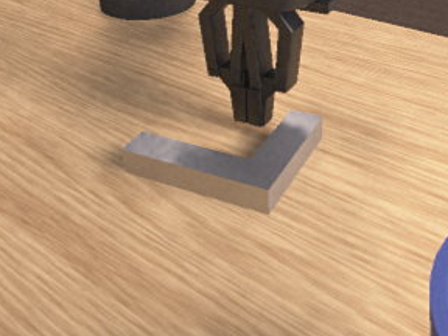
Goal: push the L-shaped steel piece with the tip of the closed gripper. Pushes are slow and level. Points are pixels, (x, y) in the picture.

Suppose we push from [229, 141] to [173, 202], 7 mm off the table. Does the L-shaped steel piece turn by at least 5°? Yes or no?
Yes
